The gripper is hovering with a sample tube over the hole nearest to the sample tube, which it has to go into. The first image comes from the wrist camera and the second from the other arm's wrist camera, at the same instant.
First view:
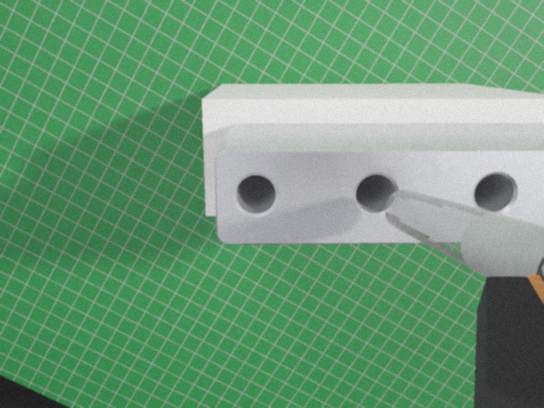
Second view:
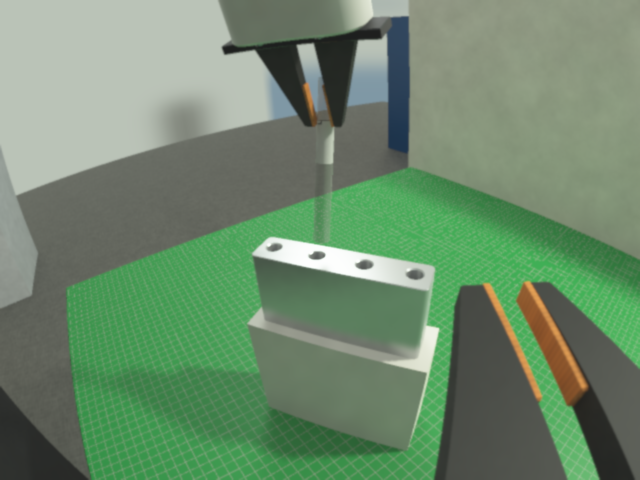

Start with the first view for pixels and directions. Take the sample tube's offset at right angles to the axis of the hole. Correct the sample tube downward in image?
No
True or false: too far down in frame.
True
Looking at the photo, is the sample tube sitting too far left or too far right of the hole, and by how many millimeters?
Too far right, 4.7 mm
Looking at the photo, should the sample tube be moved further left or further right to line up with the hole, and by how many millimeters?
Further left, 4.7 mm
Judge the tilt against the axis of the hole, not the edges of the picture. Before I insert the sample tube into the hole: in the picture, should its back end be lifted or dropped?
Dropped
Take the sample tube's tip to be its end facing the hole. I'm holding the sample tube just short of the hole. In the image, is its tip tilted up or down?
Down
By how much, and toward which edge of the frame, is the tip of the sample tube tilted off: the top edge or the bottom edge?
9° toward the bottom edge
